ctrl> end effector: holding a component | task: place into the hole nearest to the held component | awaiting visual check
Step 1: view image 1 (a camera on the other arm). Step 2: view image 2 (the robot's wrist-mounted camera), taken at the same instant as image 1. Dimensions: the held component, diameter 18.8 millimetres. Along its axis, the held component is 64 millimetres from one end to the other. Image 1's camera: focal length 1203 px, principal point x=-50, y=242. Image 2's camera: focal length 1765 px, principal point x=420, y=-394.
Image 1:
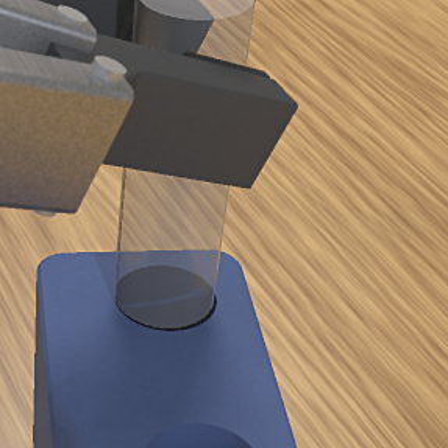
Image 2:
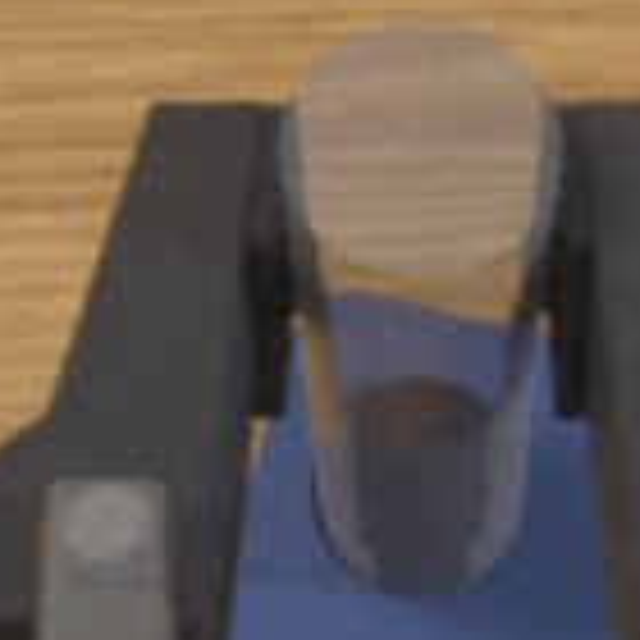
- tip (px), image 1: x=162, y=298
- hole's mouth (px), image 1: x=165, y=297
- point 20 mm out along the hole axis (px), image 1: x=174, y=212
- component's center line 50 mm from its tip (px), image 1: x=187, y=68
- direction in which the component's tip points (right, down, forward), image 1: [0.03, 0.79, 0.61]
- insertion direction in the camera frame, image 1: [0.03, 0.79, 0.61]
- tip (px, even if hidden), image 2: x=420, y=488
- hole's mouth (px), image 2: x=415, y=480
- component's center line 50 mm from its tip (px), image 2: x=420, y=234
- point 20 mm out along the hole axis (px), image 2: x=414, y=393
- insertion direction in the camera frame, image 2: [0.00, 0.71, 0.70]
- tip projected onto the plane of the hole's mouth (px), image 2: x=420, y=488
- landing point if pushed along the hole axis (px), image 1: x=162, y=299

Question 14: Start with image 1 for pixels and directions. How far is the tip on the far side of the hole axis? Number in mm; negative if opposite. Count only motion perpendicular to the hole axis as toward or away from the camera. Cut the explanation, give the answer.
-0.7

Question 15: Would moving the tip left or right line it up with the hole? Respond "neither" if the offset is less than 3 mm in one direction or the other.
neither
